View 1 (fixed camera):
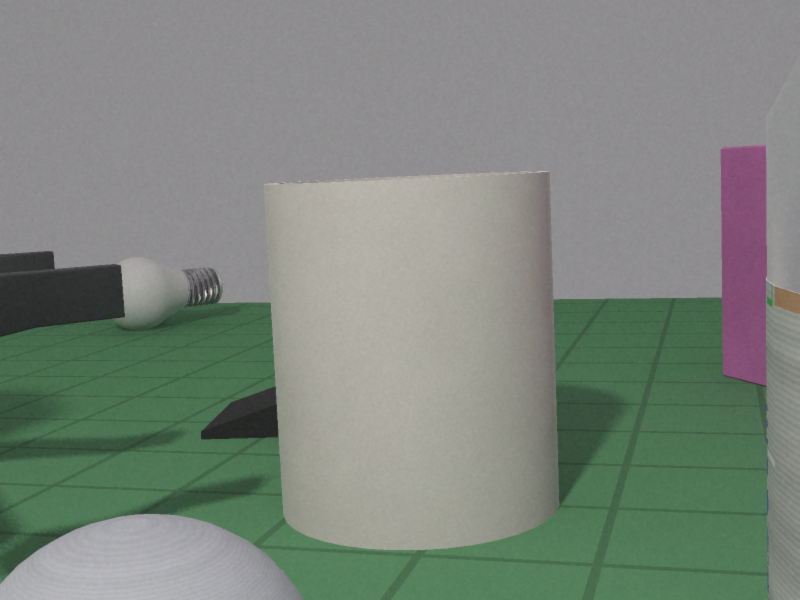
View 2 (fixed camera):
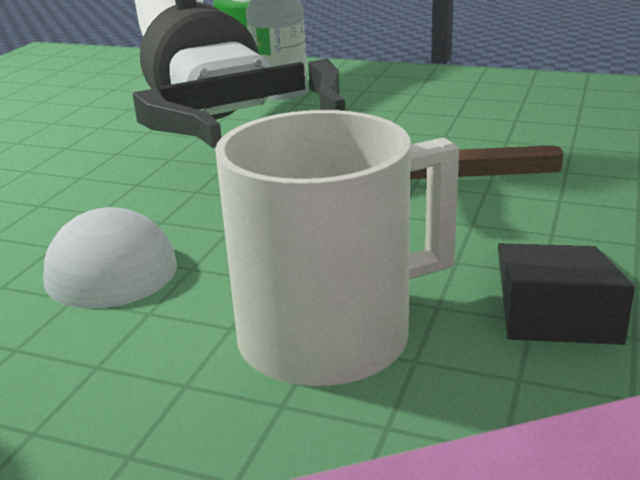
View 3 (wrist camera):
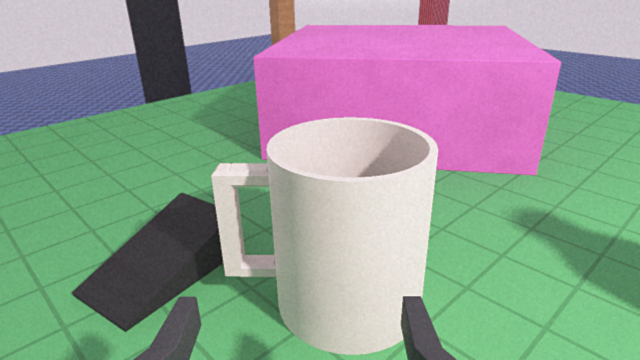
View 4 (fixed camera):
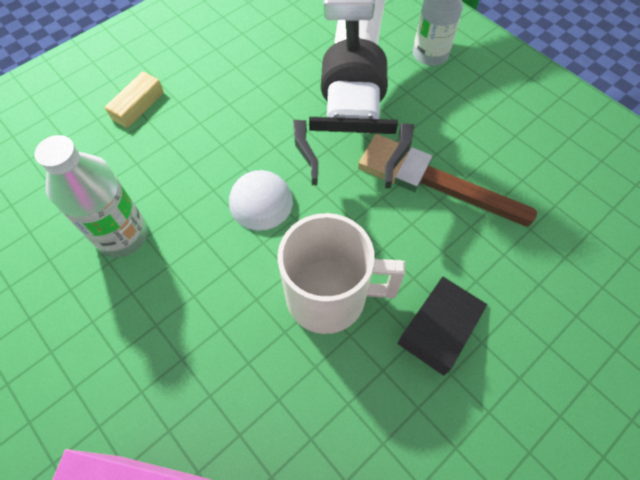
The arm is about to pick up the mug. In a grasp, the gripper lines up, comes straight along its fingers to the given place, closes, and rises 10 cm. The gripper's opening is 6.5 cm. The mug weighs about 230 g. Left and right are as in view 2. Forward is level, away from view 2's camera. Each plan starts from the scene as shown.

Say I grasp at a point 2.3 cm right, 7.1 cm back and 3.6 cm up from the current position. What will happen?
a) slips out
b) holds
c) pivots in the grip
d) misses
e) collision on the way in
d

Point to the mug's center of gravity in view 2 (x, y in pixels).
(331, 253)

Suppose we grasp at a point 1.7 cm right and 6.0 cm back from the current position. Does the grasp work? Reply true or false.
false
